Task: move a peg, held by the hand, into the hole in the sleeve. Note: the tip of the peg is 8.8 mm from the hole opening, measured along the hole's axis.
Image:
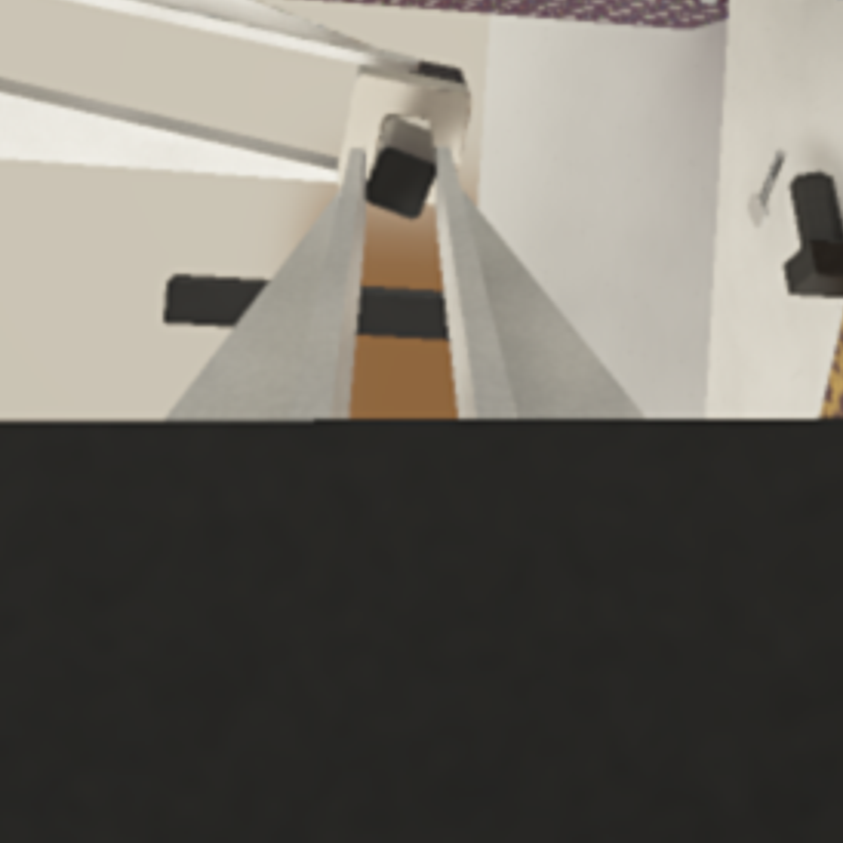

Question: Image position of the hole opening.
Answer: (403, 141)
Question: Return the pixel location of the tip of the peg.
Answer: (403, 146)
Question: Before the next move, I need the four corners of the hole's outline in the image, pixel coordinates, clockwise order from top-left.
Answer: (384, 111), (433, 121), (423, 170), (374, 160)
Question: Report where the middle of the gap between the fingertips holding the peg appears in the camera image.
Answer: (400, 174)
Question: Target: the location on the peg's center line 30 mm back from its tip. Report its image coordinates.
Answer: (401, 173)
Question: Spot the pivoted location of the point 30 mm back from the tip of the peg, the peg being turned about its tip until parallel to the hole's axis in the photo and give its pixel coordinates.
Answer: (403, 188)
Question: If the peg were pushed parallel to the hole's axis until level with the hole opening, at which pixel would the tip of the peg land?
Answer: (403, 136)
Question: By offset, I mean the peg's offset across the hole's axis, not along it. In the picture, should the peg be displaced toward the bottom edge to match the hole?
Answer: Yes
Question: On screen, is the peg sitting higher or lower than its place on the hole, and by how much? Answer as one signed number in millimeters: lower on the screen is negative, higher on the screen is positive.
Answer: +1.0 mm
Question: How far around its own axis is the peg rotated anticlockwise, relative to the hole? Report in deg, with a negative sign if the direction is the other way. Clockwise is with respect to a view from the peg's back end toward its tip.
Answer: -10
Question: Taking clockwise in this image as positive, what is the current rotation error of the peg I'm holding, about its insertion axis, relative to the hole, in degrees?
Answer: +10°
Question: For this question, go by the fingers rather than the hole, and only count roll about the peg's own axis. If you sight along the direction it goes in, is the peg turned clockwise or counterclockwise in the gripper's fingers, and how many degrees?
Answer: Clockwise, 22 degrees
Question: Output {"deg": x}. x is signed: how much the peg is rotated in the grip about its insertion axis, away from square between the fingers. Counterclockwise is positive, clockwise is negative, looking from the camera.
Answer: {"deg": -22}
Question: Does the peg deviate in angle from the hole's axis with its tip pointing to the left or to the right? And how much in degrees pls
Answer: Right, 1°
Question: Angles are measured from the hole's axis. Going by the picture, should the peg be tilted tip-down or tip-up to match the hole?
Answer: tip-up
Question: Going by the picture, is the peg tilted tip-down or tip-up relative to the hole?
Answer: tip-down
